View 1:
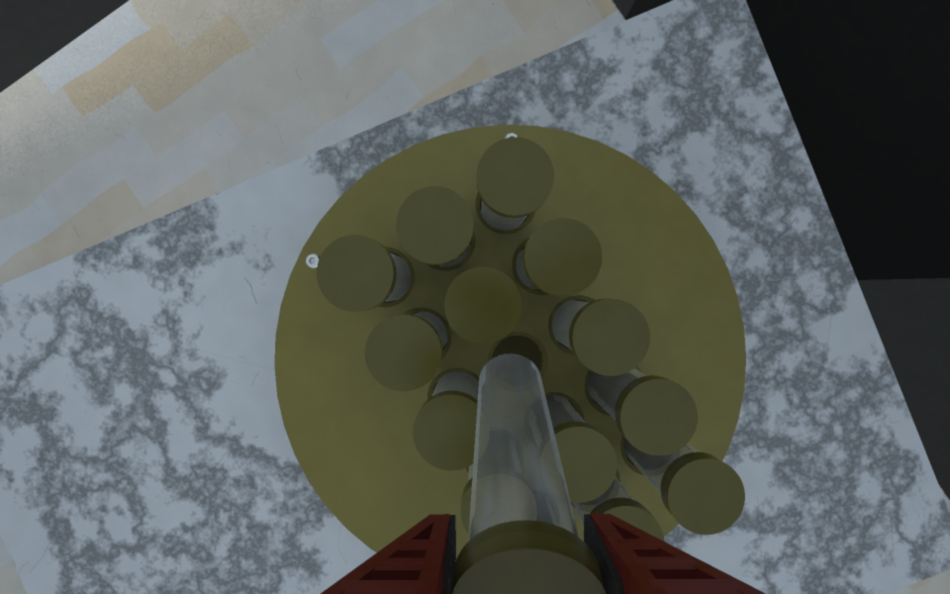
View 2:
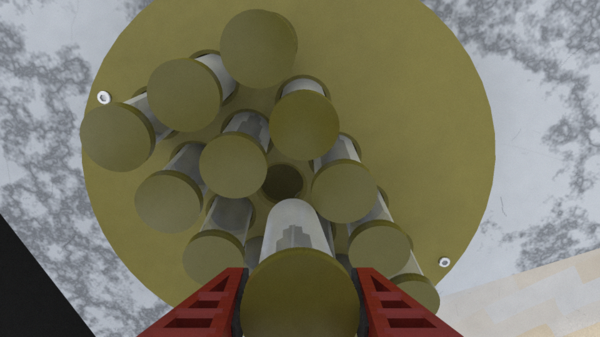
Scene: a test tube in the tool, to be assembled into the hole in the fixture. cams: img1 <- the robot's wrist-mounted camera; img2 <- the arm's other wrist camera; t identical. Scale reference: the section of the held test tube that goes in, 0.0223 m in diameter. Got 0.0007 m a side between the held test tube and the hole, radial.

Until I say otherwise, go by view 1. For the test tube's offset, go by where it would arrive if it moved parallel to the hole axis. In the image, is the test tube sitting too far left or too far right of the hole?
Left
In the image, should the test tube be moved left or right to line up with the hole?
Right
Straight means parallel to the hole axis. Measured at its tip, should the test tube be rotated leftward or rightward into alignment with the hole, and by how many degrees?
Leftward, 2°
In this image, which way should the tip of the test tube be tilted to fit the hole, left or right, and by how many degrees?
Left, 2 degrees
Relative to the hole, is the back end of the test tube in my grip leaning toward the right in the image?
No
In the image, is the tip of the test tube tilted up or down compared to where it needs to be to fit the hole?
up
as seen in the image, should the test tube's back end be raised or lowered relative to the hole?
it should be raised.
